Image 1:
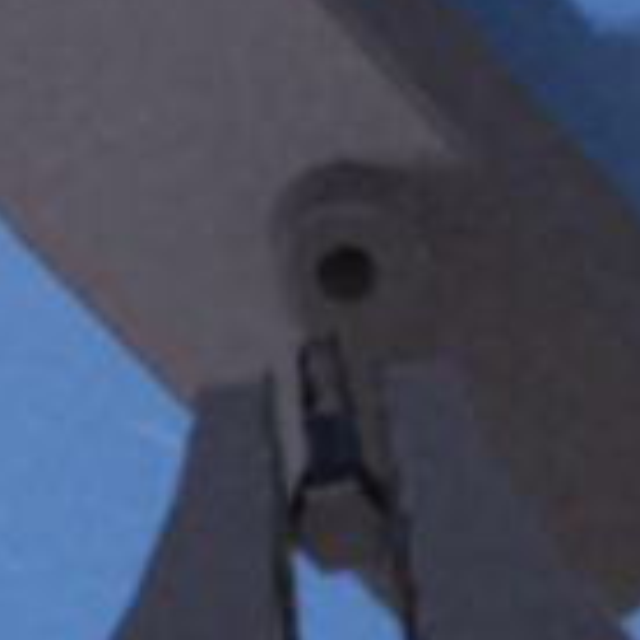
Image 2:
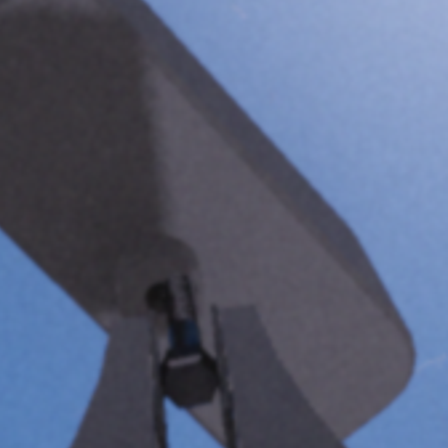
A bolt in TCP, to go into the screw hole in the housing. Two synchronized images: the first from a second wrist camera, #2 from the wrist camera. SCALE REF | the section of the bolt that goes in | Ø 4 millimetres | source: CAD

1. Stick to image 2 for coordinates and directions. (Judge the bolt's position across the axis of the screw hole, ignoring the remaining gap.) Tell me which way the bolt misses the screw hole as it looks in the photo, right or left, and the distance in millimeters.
Right, 2.5 millimeters
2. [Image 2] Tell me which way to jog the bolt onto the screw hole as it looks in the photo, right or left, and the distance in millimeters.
Left, 2.5 millimeters
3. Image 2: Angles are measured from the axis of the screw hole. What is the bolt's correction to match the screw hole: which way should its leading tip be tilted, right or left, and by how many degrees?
Left, 3 degrees
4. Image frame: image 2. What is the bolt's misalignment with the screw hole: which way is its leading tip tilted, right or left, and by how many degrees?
Right, 3 degrees
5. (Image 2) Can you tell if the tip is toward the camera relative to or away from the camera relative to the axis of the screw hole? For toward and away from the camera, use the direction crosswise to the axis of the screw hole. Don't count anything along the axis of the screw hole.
toward
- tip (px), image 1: (322, 354)
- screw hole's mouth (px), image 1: (347, 274)
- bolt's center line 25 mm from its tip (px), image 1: (341, 531)
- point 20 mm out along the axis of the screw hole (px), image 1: (351, 405)
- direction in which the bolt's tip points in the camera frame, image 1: [-0.02, -0.37, 0.93]
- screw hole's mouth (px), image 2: (162, 298)
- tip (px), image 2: (179, 285)
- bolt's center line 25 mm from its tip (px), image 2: (189, 384)
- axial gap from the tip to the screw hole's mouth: 5.0 mm
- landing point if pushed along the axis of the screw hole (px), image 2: (176, 270)
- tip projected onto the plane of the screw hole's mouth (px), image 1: (322, 322)
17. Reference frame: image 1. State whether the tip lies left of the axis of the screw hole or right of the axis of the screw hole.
left
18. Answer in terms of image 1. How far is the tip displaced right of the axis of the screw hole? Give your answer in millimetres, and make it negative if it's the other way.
-1.9
